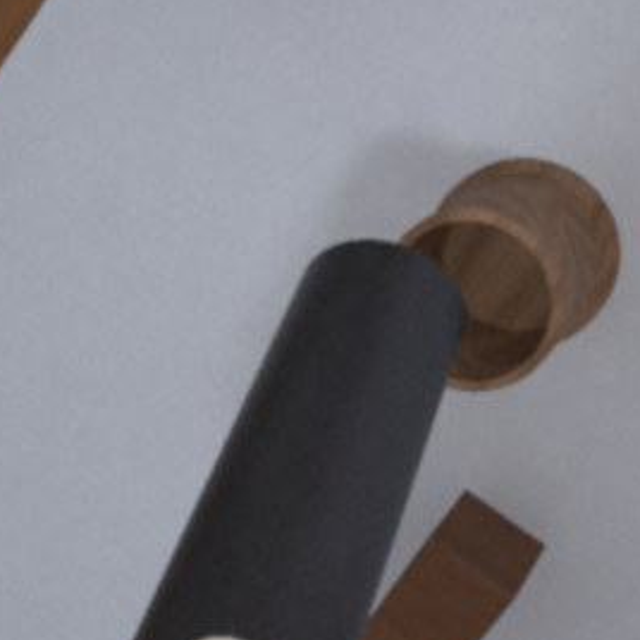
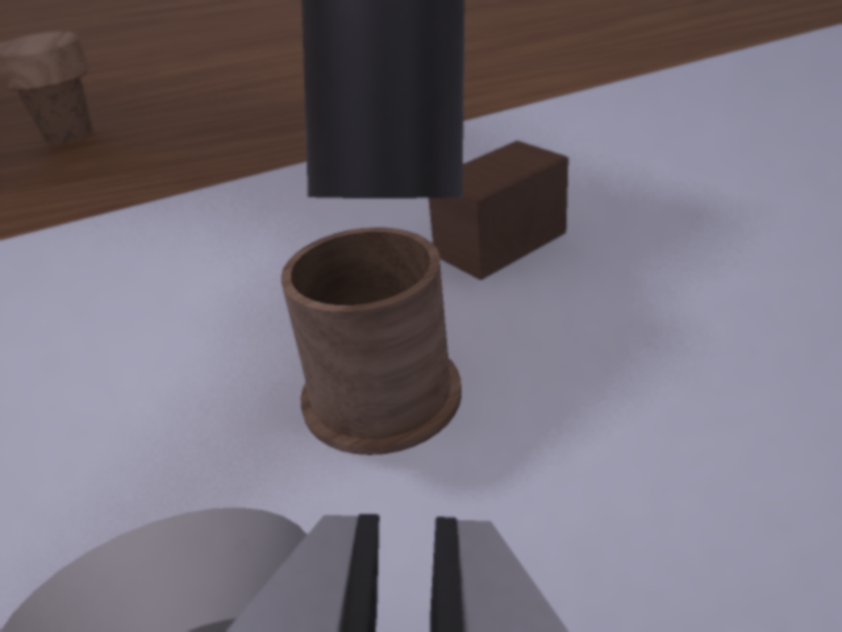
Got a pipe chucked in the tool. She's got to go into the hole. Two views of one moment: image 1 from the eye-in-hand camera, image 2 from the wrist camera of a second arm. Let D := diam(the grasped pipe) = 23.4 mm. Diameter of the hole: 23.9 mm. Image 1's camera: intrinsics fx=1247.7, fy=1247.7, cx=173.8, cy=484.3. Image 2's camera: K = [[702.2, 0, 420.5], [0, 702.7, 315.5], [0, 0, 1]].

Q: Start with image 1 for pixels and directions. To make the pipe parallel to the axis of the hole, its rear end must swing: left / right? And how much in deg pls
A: 5° left

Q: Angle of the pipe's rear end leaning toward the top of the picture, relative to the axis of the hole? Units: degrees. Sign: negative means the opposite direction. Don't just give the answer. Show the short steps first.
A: Leading end at [381, 308]
50 mm back along its center line: [266, 593]
If it were straight, that would be at [215, 435]
The difference has a component of 166.0 px toward the bottom of the picture
At about 8.11 px/mm, that's 166.0 / 8.11 = 20.5 mm
Its rear end leans asin(20.5 / 50) = 24° that way, so its leading end points toward the top of the picture
Answer: -24

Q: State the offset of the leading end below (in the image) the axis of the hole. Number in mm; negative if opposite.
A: -2.2
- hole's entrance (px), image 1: [467, 303]
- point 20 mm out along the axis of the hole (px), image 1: [422, 343]
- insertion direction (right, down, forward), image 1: [0.48, -0.38, 0.79]
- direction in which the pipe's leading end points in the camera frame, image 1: [0.36, -0.73, 0.58]
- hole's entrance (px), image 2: [360, 265]
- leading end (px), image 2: [385, 196]
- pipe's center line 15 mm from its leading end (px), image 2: [384, 93]
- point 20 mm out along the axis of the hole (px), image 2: [342, 154]
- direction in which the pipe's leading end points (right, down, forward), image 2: [0.00, 0.98, 0.19]
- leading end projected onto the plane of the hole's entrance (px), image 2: [396, 279]
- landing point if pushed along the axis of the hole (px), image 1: [416, 280]

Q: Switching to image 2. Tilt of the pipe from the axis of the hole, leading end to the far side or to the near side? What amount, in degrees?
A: 24° to the near side

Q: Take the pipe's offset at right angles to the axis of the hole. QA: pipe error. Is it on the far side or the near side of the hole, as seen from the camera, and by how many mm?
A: Near side, 6.0 mm
